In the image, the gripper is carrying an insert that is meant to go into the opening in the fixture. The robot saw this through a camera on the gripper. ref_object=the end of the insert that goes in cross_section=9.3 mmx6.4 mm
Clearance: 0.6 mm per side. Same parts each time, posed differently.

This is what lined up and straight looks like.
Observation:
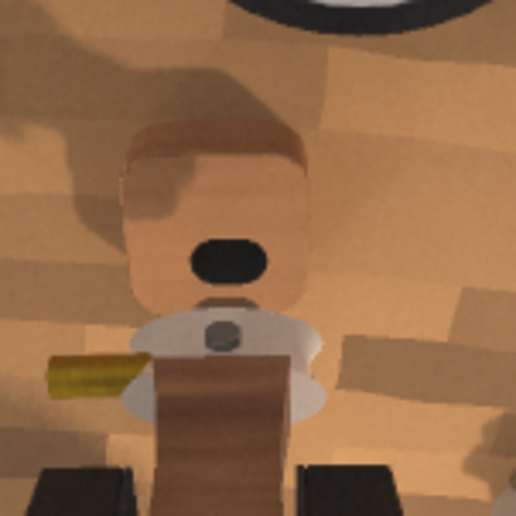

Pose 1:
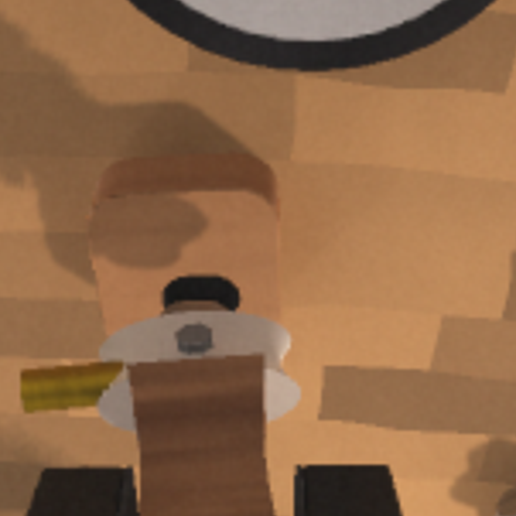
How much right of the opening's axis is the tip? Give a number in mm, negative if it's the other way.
-0.7
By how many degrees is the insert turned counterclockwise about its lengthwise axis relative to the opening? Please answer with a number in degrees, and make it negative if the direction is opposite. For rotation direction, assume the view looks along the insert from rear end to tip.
-1
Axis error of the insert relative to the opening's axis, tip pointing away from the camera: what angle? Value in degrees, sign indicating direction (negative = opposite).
1
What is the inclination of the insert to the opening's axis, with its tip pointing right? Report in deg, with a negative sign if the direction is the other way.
-5
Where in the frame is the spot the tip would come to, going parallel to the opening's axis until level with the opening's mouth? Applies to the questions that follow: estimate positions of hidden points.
(196, 286)
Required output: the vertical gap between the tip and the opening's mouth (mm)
7.6

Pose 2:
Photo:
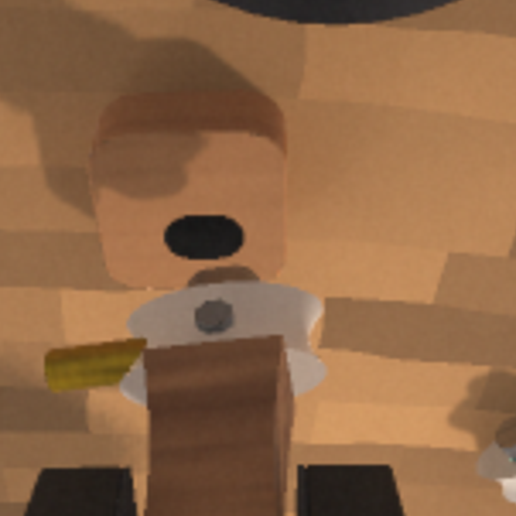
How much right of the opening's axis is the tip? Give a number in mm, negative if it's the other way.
2.8
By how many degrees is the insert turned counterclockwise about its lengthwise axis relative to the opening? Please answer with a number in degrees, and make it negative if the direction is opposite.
7
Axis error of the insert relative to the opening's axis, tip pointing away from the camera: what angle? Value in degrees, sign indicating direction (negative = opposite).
0
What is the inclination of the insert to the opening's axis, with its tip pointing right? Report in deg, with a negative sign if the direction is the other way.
0
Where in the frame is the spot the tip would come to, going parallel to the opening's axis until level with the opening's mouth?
(226, 230)
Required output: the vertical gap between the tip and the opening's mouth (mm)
10.6
